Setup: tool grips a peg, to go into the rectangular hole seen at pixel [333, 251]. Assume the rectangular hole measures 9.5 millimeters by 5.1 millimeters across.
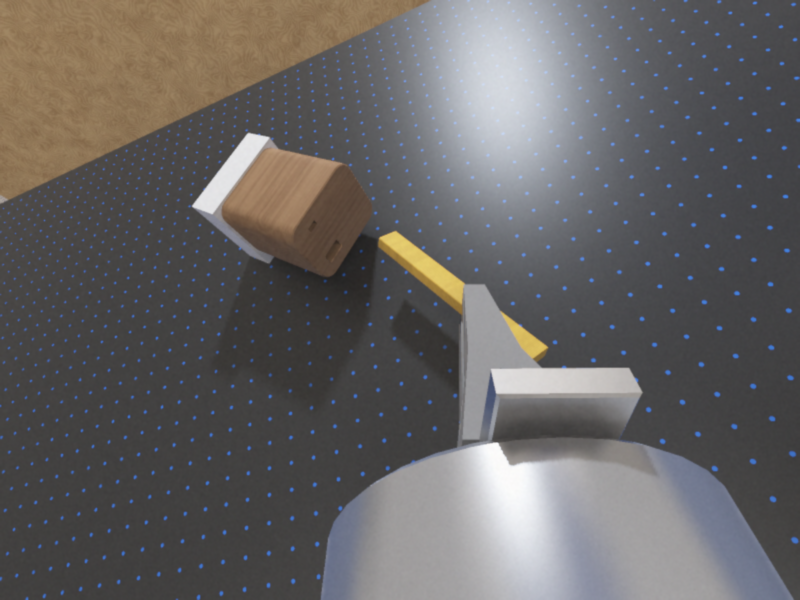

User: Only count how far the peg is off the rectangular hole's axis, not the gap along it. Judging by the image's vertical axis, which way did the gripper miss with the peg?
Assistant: Up

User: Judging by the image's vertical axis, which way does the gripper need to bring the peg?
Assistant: Down

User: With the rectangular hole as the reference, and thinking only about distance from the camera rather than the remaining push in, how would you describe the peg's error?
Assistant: Further from the camera than the target

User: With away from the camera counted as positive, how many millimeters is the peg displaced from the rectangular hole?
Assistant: 1.0 mm

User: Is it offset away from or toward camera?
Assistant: Away

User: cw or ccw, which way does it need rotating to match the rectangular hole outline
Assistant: ccw

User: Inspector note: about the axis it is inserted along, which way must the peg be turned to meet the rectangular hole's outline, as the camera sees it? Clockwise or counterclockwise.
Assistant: counterclockwise

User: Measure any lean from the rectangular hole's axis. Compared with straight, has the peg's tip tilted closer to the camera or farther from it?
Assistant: Farther from the camera.

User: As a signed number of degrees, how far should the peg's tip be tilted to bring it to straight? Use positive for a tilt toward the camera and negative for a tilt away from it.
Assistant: +5°

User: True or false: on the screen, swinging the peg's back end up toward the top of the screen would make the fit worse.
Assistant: False
